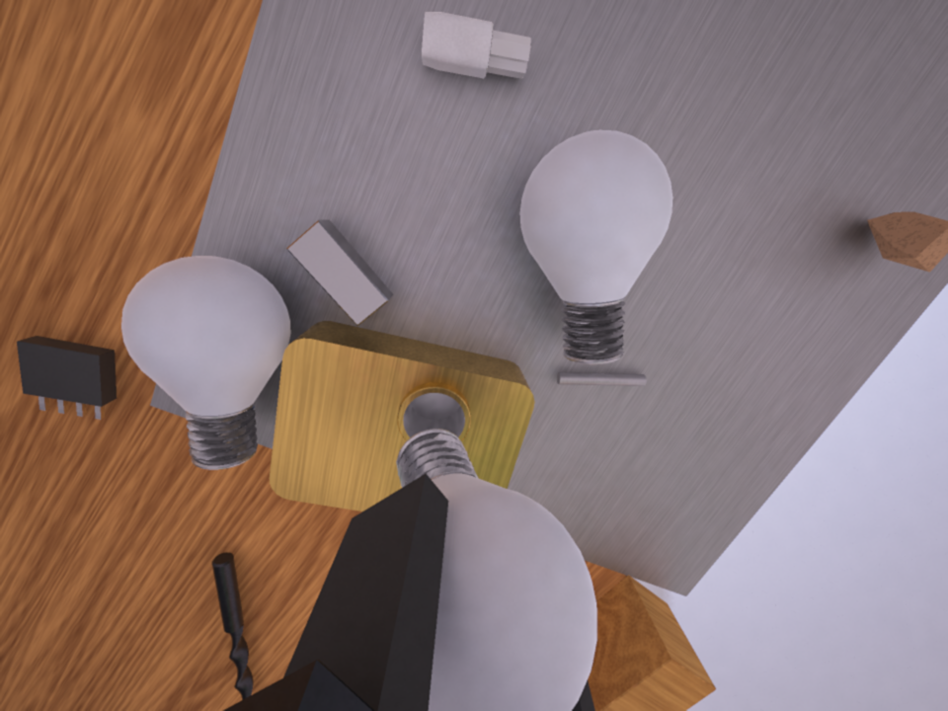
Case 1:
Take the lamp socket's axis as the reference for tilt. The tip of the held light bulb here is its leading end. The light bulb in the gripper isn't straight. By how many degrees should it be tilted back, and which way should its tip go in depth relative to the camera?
5°, tip away from the camera
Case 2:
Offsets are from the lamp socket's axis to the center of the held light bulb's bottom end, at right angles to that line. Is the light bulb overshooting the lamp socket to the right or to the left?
left
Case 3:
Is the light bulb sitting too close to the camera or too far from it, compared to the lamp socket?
Too far
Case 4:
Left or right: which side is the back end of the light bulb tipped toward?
Right
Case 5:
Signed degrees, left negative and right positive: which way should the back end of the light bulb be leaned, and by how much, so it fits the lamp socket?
-15°
